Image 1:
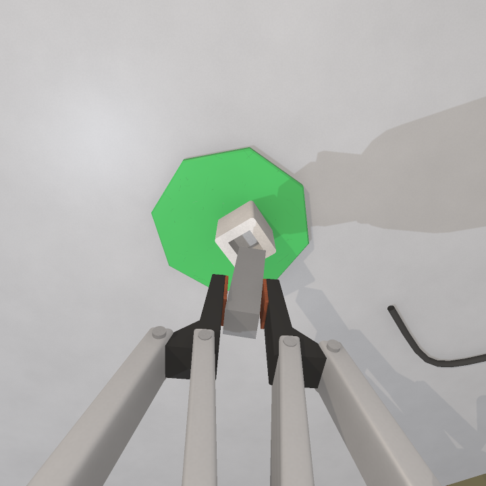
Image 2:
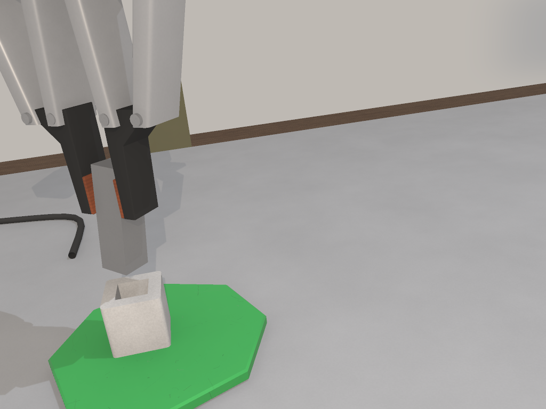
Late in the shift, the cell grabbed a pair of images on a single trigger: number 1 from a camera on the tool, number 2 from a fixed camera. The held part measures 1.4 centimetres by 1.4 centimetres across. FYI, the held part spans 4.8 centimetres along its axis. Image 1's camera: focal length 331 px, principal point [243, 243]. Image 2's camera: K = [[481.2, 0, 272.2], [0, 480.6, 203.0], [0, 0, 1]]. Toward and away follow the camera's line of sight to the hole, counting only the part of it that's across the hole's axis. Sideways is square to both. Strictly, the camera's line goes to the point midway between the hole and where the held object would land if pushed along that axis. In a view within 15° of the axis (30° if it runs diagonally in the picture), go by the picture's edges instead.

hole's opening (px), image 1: [245, 245]
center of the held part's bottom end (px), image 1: [251, 259]
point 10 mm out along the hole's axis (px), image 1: [246, 255]
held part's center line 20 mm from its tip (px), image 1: [247, 282]
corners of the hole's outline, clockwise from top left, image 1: [228, 242], [249, 230], [263, 249], [242, 261]
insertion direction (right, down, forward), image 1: [0.00, -0.47, 0.88]
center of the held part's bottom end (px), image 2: [125, 264]
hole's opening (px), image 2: [132, 288]
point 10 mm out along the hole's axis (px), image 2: [127, 269]
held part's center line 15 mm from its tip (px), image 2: [122, 234]
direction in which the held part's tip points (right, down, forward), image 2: [-0.03, 0.93, 0.36]
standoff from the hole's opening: 10.8 mm
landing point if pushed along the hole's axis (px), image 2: [130, 285]
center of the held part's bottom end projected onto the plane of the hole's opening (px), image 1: [250, 249]
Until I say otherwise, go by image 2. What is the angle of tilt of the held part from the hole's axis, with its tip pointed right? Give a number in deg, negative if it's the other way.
-6.7
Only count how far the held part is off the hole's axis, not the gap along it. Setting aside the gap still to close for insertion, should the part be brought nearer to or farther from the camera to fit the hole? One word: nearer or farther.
nearer
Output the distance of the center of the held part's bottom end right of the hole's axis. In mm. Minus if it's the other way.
-0.5
